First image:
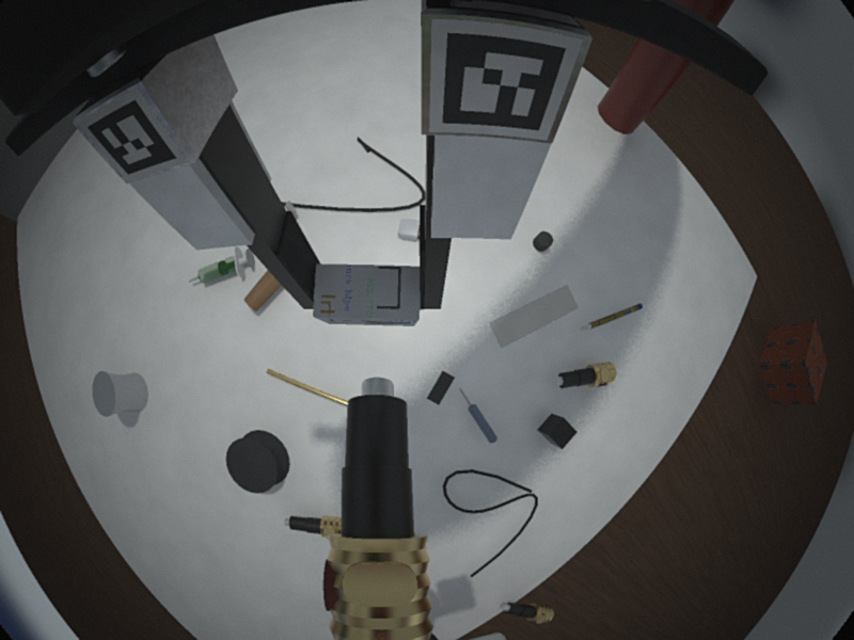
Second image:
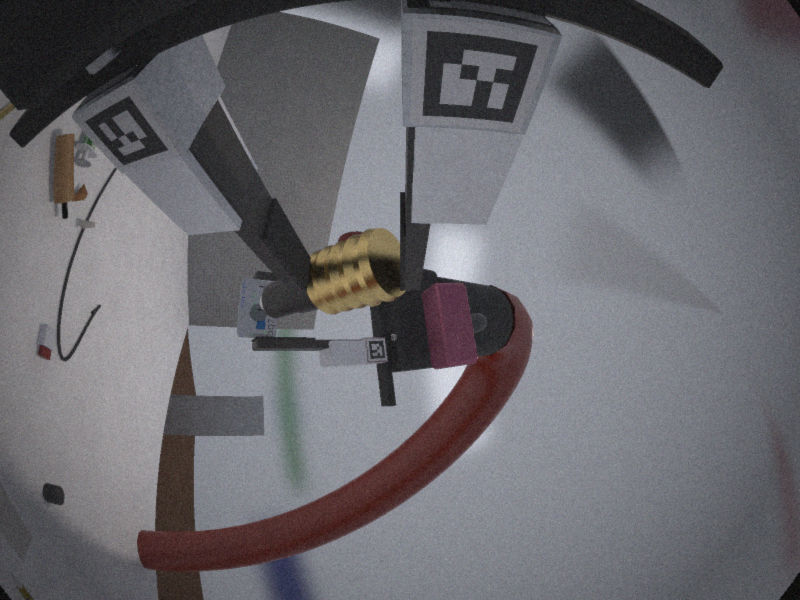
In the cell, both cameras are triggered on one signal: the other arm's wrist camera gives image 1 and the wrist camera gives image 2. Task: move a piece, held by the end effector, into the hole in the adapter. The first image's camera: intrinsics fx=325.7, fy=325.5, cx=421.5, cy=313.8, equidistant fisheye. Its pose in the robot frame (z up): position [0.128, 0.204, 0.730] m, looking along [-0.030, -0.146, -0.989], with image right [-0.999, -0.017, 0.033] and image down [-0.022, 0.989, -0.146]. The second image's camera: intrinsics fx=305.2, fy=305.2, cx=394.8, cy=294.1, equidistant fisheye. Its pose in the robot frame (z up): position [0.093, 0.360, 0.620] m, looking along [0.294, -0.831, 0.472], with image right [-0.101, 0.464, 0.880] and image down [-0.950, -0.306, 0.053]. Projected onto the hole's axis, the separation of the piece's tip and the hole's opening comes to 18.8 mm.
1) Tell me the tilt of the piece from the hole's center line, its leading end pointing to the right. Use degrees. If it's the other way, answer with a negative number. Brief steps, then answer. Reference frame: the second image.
Leading end at (267, 302)
50 mm back along its center line: (338, 278)
If it were straight, that would be at (275, 261)
The difference has a component of 66.9 px to the right
At about 2.7 px/mm, that's 66.9 / 2.7 = 24.8 mm
Its rear end leans asin(24.8 / 50) = 30° that way, so its leading end points to the left
Answer: -30
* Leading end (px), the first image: (377, 383)
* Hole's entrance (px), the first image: (380, 322)
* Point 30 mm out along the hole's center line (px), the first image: (379, 416)
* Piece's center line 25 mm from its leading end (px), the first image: (376, 465)
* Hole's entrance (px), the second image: (258, 312)
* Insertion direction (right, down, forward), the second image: [-0.44, 0.31, 0.85]
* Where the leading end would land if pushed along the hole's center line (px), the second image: (265, 312)
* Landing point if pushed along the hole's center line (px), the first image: (379, 321)
